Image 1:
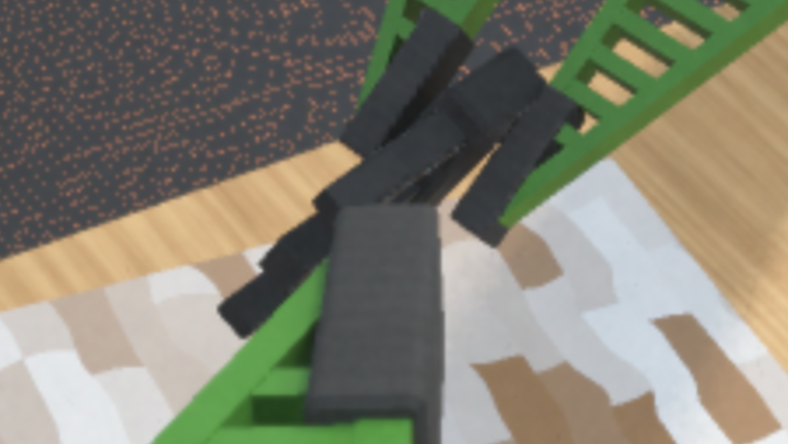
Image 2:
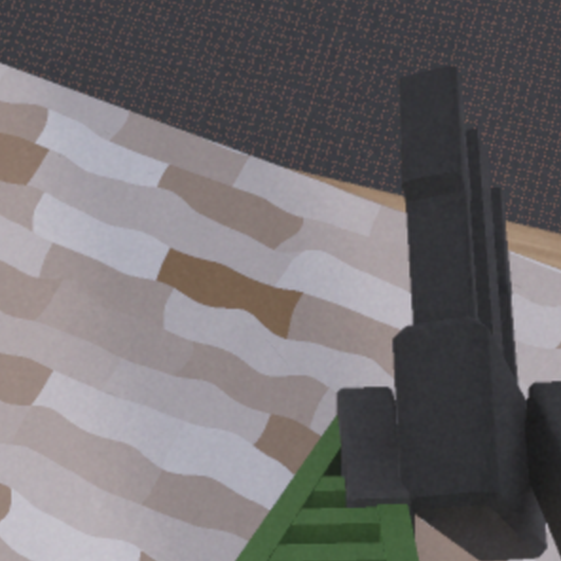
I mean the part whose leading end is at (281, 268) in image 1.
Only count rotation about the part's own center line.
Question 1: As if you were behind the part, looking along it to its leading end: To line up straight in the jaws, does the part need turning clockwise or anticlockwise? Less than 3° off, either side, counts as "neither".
clockwise

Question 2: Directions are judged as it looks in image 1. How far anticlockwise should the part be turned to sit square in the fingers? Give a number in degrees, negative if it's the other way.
18

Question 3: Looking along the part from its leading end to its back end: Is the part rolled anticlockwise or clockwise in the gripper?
clockwise
